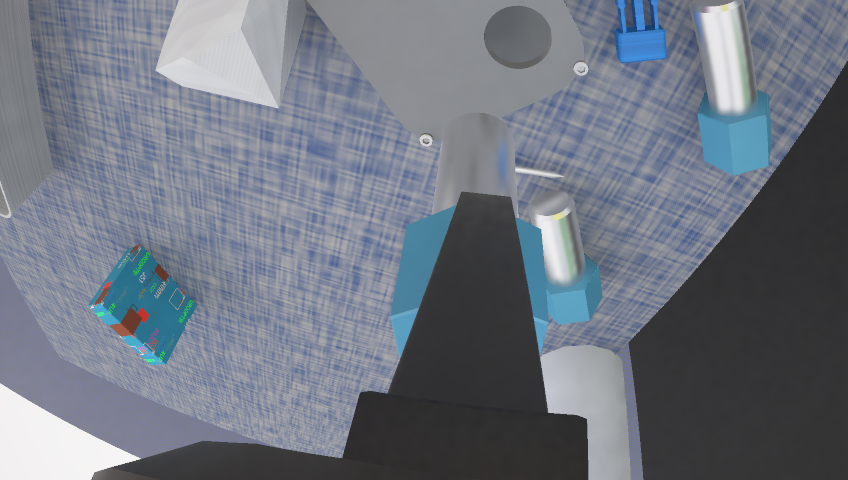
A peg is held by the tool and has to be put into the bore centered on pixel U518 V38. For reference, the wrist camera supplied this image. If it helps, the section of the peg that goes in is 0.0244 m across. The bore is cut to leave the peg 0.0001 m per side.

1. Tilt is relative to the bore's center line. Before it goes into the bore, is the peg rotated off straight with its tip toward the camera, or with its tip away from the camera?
It's rotated with its tip toward the camera.
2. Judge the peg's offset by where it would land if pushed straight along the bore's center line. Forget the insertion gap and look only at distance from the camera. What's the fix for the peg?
Move it toward the camera.
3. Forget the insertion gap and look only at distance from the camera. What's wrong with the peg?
Too far from the camera.
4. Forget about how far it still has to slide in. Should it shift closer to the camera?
Yes
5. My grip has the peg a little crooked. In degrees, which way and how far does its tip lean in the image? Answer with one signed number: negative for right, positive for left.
2.2°
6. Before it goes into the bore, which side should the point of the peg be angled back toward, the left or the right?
It should be angled back toward the right.
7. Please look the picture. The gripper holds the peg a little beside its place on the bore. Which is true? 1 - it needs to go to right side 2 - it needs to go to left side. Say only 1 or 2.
1
